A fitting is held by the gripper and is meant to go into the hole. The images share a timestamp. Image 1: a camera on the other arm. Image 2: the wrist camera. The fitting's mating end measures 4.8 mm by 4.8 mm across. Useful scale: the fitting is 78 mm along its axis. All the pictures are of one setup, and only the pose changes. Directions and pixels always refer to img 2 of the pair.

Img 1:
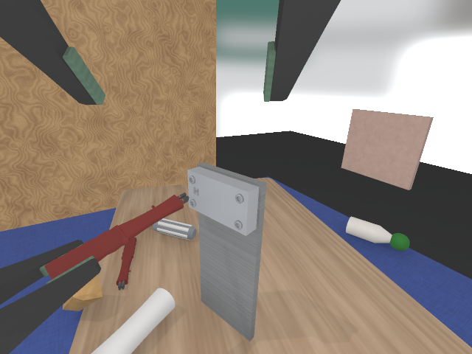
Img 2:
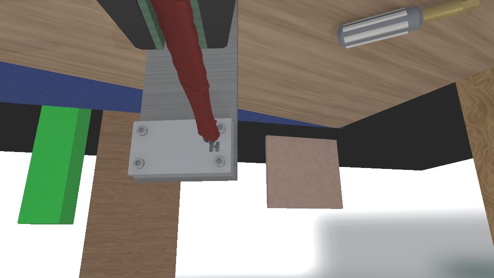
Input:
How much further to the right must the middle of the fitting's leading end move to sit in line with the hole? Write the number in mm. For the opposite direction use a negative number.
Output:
+0.2
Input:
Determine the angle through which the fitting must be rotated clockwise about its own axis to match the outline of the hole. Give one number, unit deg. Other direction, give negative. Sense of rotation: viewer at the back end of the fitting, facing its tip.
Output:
-31
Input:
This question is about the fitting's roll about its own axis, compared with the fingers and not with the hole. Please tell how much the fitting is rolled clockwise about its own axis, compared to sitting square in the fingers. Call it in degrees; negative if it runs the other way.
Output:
+31
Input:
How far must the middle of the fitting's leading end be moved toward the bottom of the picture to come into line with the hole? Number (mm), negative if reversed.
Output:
+1.1
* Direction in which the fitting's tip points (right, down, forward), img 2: [0.03, 0.47, 0.88]

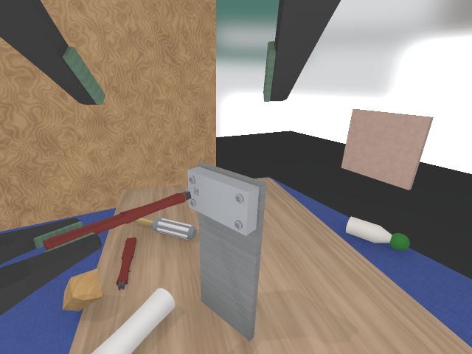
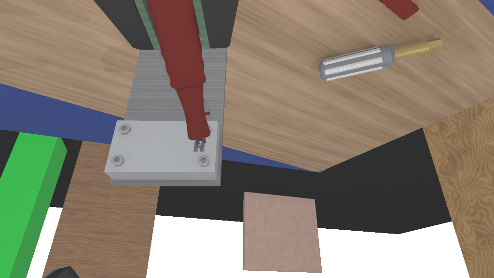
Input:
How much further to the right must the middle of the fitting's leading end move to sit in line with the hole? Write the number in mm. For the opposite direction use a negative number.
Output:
-1.5
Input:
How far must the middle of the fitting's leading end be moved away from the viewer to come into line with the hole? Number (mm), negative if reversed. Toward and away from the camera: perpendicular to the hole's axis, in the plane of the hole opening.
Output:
-0.6
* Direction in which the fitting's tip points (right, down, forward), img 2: [-0.04, 0.47, 0.88]
